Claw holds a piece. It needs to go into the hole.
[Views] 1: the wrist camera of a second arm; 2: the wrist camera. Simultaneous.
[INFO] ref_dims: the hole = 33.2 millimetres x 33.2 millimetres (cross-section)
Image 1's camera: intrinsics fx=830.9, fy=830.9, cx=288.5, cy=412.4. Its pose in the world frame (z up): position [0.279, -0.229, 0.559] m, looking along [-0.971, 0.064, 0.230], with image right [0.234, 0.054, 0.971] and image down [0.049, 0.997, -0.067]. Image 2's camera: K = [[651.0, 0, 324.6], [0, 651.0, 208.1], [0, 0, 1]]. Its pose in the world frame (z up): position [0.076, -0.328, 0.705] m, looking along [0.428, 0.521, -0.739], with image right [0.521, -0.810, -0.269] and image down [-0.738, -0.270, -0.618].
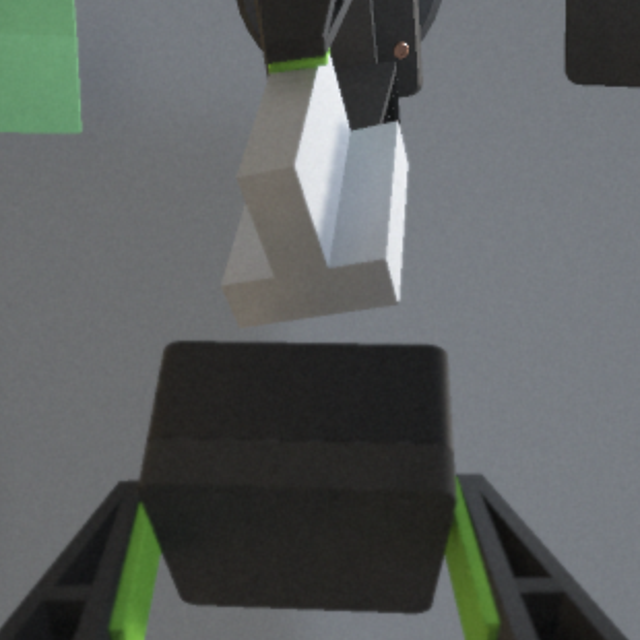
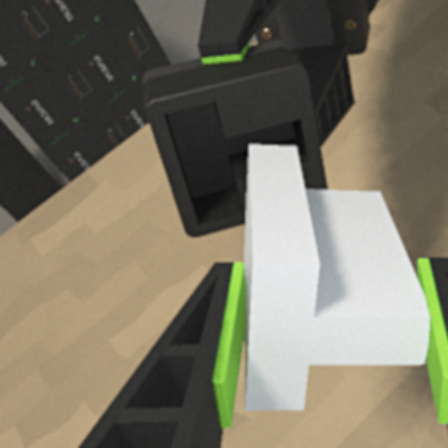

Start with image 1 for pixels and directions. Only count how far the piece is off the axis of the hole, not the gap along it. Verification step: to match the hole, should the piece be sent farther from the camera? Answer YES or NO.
YES
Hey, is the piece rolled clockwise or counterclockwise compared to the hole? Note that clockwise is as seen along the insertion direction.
Clockwise
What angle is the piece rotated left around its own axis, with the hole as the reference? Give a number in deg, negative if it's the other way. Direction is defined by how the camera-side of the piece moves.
15
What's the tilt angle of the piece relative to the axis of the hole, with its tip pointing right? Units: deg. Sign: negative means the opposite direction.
-4
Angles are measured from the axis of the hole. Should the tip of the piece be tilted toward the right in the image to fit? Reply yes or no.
yes
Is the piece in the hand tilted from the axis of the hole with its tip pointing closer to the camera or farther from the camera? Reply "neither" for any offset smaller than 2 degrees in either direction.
Closer
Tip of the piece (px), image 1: (292, 249)
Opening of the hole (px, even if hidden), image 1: (307, 421)
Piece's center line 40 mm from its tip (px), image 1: (317, 133)
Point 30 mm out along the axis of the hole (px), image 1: (315, 286)
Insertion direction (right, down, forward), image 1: [-0.06, 0.82, -0.56]
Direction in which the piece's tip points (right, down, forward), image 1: [-0.13, 0.73, -0.67]
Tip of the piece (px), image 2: (312, 208)
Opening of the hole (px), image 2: (244, 156)
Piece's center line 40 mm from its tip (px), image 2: (334, 313)
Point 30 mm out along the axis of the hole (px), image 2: (266, 212)
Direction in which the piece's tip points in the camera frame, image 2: [-0.11, -0.47, 0.88]
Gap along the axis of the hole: 28.3 mm
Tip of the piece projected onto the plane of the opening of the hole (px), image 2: (286, 157)
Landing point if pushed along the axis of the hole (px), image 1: (282, 381)
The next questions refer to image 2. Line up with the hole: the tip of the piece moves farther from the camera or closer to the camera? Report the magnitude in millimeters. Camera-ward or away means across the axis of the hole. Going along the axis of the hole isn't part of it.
Closer, 5.5 mm
